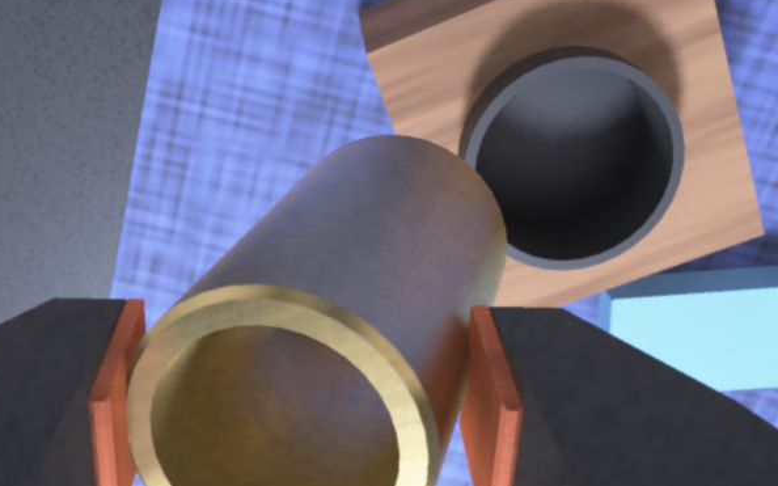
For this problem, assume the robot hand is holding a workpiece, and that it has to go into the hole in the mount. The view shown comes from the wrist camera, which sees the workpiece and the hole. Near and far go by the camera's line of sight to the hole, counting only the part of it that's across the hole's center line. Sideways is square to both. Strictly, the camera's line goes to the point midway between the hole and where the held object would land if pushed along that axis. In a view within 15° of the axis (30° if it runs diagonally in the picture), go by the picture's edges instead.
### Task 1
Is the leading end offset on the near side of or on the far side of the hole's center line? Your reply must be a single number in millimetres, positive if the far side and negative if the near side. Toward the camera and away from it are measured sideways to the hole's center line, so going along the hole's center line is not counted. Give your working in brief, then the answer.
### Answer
Leading end at (393,246), hole at (573,168)
Gap along the axis ≈ 47.4 mm
Pushed straight in, it lands at (377,155)
Its miss has a component of 99.0 px to the near side
Scale that way ≈ 5.15 px/mm
Offset = 99.0 / 5.15 = 19.2 mm
Answer: -19.2
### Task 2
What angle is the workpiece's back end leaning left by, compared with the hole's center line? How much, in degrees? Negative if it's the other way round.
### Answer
13
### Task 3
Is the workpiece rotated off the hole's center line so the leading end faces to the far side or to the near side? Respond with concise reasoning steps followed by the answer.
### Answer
Leading end at (393,246)
50 mm back along its center line: (298,400)
If it were straight, that would be at (423,418)
The difference has a component of 59.6 px to the near side
At about 8.47 px/mm, that's 59.6 / 8.47 = 7.0 mm
Its back end leans asin(7.0 / 50) = 8° that way, so its leading end points to the far side
Answer: far side
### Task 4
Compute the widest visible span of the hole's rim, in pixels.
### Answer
207
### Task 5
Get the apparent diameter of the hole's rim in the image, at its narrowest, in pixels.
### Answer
182
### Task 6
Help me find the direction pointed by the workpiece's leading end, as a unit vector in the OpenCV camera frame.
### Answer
[0.28, -0.44, 0.85]
